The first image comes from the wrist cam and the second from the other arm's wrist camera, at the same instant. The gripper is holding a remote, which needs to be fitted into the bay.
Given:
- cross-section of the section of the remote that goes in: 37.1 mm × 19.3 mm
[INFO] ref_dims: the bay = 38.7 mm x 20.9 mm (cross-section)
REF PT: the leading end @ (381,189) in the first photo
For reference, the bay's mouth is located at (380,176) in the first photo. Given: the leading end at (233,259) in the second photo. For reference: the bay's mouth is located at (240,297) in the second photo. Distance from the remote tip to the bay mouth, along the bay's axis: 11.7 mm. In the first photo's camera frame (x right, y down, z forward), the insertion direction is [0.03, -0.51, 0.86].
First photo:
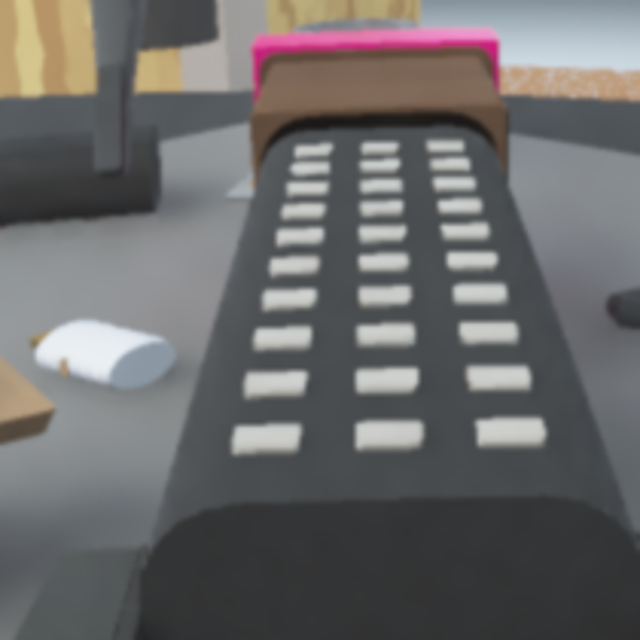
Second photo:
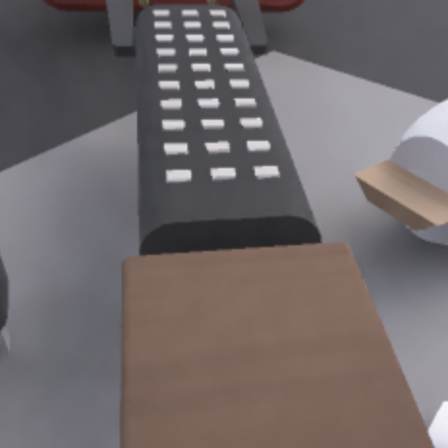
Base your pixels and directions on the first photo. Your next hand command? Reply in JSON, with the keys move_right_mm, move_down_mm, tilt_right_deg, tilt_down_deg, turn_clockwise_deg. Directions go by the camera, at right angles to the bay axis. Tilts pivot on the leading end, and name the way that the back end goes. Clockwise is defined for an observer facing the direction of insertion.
{"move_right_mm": 0.1, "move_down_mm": 0.4, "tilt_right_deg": 0, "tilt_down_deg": 0, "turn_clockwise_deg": 0}
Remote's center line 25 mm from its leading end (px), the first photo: (382,230)
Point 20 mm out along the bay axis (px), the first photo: (382,204)
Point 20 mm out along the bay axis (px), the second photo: (228,237)
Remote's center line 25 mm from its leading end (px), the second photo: (221,195)
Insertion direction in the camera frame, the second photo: [0.20, 0.69, -0.69]
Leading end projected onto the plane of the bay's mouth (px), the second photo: (240,295)
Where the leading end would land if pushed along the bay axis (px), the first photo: (380,173)
